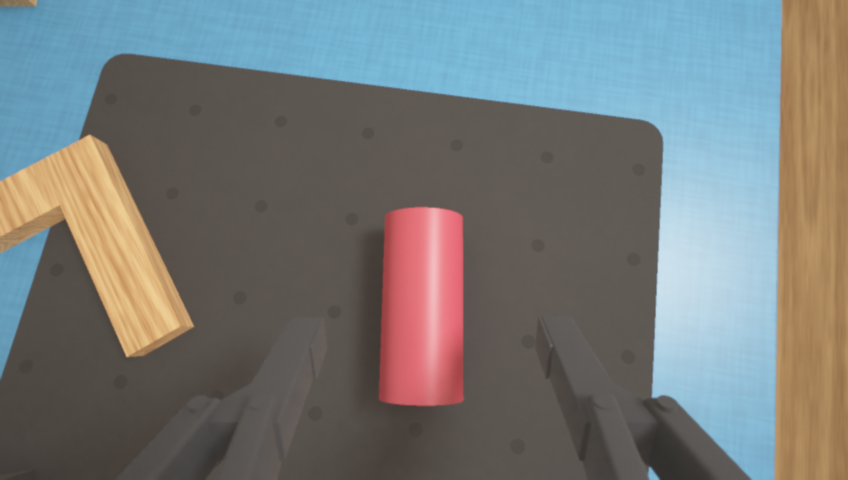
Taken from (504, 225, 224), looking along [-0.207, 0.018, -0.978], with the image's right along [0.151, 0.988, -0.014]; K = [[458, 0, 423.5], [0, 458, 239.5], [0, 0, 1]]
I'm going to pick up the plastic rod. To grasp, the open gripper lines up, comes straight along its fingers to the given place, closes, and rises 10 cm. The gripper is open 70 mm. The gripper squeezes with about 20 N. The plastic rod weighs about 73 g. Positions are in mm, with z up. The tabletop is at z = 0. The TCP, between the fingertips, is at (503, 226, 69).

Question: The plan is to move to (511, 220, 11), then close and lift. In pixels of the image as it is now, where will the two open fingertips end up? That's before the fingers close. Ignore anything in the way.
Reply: (344, 355) and (499, 355)

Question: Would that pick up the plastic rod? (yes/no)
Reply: yes

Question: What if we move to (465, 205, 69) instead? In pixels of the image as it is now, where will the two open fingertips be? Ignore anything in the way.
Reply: (255, 232) and (456, 231)
